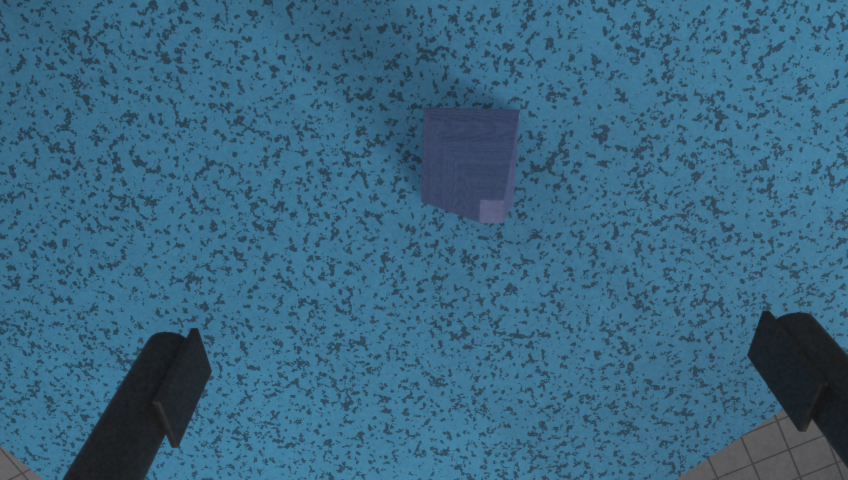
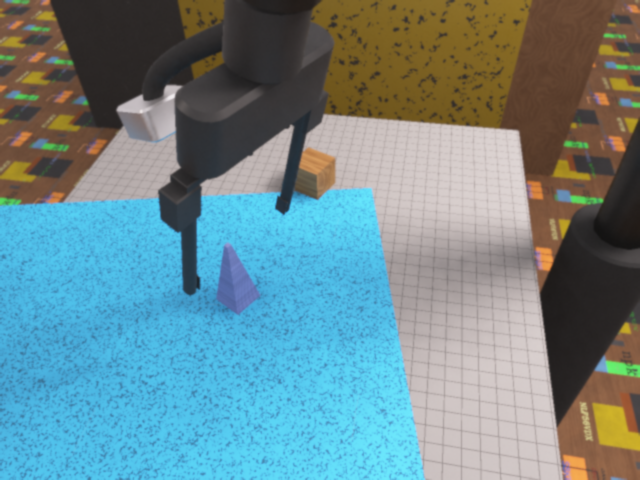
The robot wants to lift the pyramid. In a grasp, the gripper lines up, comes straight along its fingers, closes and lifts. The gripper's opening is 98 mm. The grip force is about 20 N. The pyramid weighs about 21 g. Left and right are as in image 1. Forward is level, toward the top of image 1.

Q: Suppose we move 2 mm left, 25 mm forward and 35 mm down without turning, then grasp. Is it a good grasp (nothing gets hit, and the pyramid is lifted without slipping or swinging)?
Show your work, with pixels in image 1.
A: Open fingertips: (243, 178) and (678, 162)
Their height above the table: 48 mm
Way in: clear.
The fingers overlap it by 22 mm from their tips.
Width at the pads: 12 mm
Once gripped, the pads press on it about 10° from head-on.
Weight: about 21 g
Center of mass: (473, 168)
The pads can hold that.
Answer: Yes

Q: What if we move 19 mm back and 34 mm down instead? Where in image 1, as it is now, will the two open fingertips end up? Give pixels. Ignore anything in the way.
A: (266, 352) and (665, 340)

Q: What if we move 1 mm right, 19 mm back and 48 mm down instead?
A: (283, 329) and (646, 317)

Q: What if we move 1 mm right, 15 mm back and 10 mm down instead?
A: (239, 389) and (720, 376)

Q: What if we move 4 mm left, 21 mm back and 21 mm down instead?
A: (236, 387) and (670, 375)

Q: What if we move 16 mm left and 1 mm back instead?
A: (116, 351) and (660, 335)
